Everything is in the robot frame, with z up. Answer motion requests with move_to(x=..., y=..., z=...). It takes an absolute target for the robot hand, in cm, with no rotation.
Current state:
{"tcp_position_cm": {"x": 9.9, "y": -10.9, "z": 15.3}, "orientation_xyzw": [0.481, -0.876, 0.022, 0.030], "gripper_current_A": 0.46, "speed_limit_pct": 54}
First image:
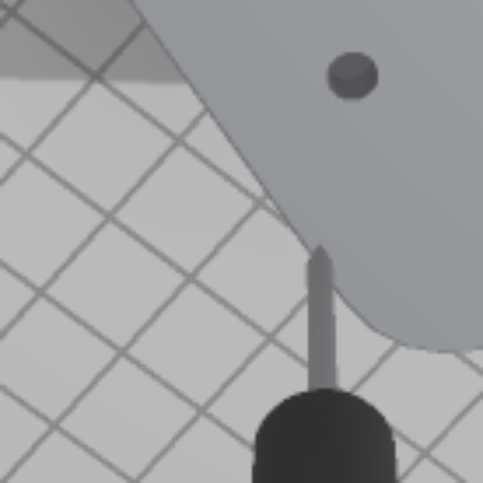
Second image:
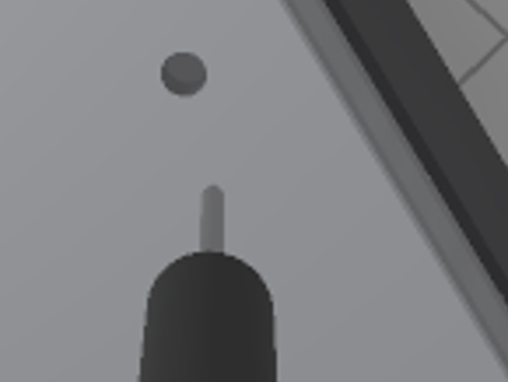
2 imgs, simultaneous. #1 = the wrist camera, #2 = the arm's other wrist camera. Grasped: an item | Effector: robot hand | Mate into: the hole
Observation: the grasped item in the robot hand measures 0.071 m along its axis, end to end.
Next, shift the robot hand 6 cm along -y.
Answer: move_to(x=9.9, y=-16.9, z=15.3)
